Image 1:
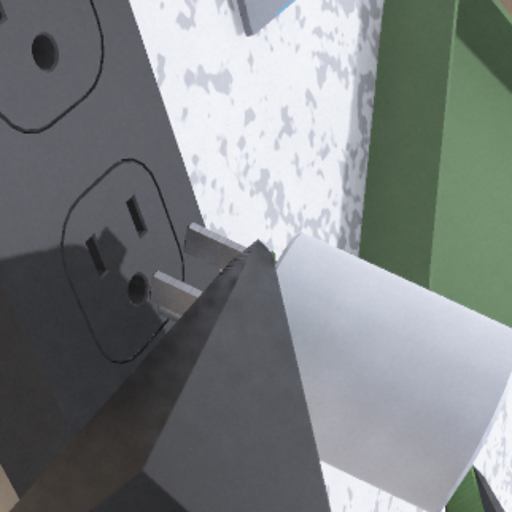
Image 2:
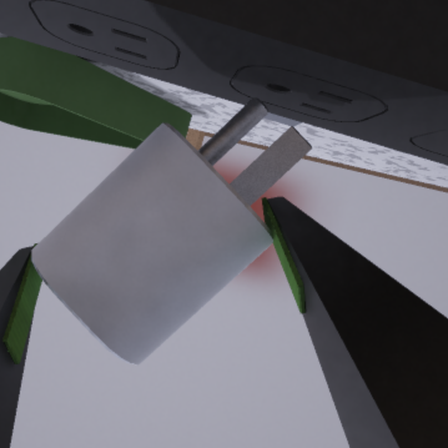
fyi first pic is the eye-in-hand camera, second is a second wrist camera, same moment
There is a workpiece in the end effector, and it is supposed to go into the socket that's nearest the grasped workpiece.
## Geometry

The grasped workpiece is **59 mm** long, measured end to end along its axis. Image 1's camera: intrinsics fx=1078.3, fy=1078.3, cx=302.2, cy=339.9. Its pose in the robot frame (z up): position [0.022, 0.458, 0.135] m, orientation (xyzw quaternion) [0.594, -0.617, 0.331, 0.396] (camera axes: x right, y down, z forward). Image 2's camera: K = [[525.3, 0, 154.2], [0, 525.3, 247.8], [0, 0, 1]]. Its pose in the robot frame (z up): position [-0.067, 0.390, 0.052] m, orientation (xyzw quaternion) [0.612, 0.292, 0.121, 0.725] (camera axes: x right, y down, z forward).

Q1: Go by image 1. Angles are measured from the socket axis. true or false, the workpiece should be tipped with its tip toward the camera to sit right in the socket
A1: false
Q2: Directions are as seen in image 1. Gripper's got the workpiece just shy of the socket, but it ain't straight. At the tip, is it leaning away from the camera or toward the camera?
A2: Toward
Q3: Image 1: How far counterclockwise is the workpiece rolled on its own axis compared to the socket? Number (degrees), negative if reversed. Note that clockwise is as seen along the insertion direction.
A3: 6
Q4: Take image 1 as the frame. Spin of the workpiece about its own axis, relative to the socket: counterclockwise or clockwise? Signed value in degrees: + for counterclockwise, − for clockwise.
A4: 6
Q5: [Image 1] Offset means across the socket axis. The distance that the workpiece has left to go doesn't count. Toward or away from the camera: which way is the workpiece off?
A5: Away from the camera
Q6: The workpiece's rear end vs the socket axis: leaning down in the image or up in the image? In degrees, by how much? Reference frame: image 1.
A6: 23° down
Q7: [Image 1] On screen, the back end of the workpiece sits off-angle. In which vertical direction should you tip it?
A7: Up
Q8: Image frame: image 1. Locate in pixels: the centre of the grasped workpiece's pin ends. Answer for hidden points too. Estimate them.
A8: (166,279)
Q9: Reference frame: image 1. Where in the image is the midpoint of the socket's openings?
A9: (127,261)
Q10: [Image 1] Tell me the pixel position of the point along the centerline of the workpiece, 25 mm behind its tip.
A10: (297,341)
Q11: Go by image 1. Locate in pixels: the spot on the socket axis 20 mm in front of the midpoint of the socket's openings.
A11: (226,264)
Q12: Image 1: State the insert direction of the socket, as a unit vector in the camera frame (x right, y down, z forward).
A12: [-0.88, -0.06, 0.47]
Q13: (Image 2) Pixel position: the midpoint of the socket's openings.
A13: (303,96)
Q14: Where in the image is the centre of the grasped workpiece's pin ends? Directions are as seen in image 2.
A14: (280,124)
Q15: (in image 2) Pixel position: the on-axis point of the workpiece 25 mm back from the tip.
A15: (196,203)
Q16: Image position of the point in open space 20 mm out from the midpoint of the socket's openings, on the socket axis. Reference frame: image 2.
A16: (276,185)
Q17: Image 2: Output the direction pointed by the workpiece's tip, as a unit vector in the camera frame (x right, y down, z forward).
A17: [0.72, -0.68, -0.10]
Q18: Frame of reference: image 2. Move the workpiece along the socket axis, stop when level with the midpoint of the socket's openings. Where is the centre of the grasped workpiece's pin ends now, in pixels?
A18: (290,92)
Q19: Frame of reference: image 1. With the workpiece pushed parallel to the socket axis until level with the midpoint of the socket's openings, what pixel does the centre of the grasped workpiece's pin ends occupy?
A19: (132,278)
